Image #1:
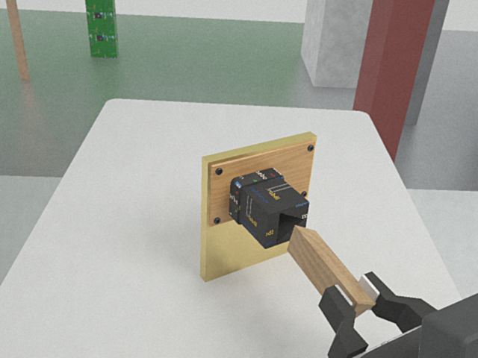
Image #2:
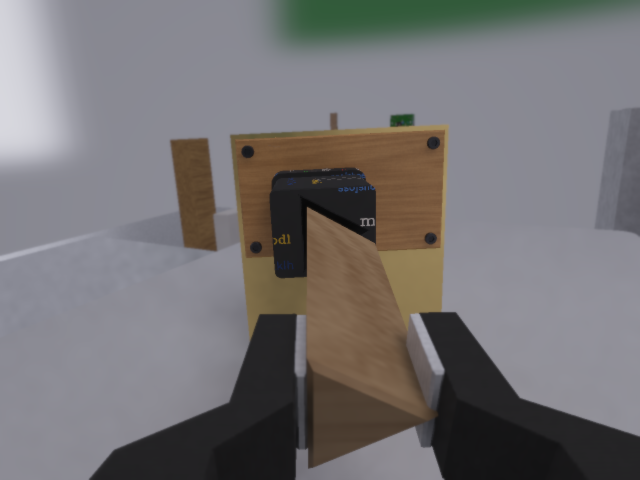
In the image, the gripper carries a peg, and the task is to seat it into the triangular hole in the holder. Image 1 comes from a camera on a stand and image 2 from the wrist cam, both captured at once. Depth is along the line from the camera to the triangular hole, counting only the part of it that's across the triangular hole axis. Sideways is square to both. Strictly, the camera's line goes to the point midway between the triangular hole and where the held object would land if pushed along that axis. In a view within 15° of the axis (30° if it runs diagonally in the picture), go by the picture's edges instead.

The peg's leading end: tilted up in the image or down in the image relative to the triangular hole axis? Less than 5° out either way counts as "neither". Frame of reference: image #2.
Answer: up
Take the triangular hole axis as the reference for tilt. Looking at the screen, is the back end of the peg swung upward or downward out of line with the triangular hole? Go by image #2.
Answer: downward
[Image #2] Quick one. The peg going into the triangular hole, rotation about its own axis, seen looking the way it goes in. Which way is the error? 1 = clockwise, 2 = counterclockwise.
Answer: 1
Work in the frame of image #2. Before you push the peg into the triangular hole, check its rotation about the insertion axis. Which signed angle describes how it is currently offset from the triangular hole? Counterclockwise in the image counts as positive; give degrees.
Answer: -2°
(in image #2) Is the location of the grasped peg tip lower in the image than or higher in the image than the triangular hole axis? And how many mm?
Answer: 0.0 mm
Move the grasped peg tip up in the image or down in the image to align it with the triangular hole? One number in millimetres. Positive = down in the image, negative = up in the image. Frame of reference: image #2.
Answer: 0.0
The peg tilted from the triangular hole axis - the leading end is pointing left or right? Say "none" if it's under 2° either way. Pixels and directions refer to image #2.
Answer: none
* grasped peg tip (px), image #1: [298, 234]
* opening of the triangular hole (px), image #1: [287, 225]
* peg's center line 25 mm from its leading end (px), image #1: [318, 260]
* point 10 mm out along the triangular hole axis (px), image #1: [295, 233]
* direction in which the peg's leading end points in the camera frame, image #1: [-0.47, -0.62, 0.63]
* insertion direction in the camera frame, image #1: [-0.51, -0.48, 0.72]
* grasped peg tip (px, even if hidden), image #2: [329, 242]
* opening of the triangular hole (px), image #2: [324, 233]
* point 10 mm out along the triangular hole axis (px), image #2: [325, 240]
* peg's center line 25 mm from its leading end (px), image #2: [334, 282]
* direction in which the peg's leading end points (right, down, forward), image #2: [-0.02, -0.41, 0.91]
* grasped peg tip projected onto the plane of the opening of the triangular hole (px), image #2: [327, 233]
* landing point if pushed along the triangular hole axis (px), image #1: [288, 225]
